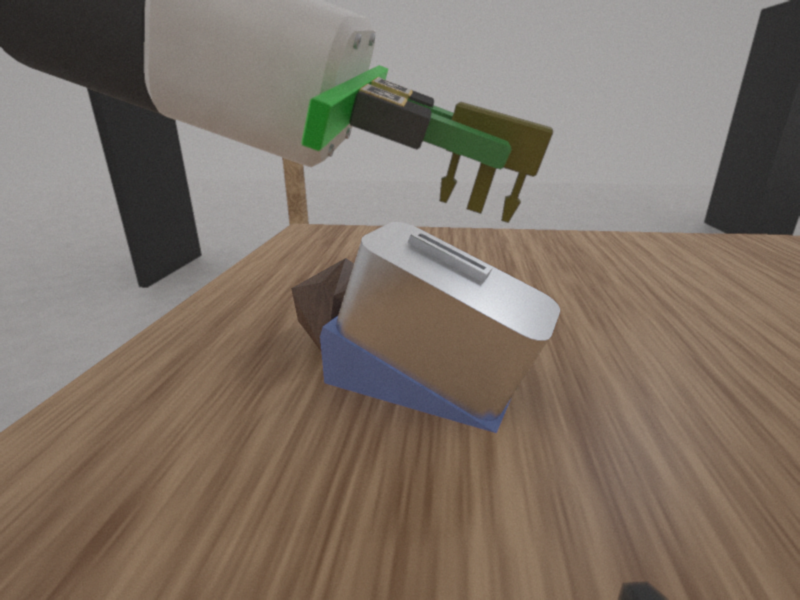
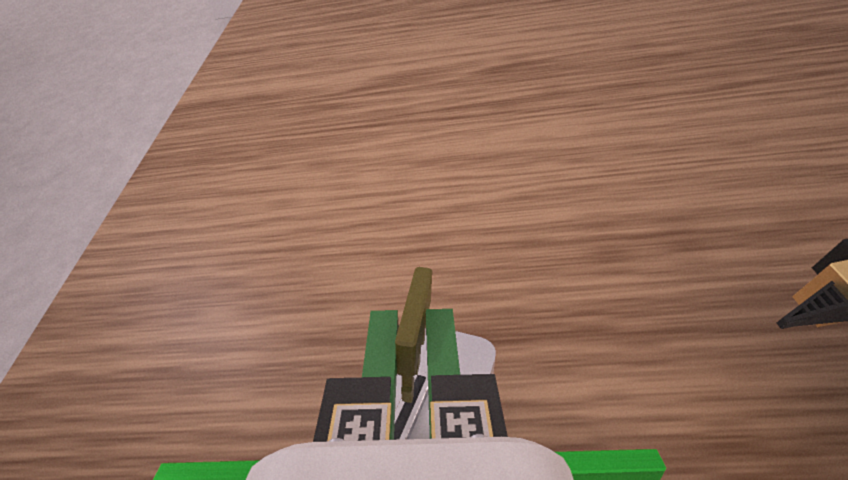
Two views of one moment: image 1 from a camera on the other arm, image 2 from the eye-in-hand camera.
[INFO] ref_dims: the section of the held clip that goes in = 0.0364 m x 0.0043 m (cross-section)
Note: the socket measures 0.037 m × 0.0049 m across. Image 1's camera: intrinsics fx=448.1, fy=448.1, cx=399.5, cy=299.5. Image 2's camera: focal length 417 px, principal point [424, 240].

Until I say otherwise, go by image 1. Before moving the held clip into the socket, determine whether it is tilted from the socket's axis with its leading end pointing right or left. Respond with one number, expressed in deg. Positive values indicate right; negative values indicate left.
6
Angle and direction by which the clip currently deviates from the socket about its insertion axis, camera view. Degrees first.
11° counterclockwise
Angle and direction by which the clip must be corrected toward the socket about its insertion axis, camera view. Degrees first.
11° clockwise
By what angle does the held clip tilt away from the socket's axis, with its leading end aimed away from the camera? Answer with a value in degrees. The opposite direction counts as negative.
3
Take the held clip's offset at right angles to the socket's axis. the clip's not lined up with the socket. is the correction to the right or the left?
to the left
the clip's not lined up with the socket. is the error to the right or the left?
to the right
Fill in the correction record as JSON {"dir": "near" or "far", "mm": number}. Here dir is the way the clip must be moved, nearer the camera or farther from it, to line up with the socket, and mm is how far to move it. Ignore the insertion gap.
{"dir": "far", "mm": 3.0}
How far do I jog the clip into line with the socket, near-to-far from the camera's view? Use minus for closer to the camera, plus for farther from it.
+3.0 mm
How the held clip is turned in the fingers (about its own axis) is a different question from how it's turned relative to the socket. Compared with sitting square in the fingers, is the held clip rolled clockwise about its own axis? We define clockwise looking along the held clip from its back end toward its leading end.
Yes
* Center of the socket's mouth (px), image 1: [451, 251]
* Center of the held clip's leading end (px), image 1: [474, 210]
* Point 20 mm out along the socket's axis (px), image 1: [467, 214]
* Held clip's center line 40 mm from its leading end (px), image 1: [503, 119]
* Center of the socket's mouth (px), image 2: [408, 406]
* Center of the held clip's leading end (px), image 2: [414, 368]
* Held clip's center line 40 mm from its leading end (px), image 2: [415, 304]
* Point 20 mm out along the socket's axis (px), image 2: [406, 376]
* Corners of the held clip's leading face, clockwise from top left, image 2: [416, 337], [425, 339], [411, 403], [401, 401]
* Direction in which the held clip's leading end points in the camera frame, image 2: [-0.03, 0.79, 0.61]
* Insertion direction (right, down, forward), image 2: [0.02, 0.85, 0.53]
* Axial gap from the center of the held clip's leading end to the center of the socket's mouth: 0.0237 m
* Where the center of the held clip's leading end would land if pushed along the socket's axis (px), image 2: [415, 403]
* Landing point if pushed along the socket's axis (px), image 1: [454, 255]
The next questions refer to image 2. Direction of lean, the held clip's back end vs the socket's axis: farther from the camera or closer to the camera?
Closer
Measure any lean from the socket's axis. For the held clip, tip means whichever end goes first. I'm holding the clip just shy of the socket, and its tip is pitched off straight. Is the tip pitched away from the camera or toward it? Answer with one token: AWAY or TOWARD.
AWAY
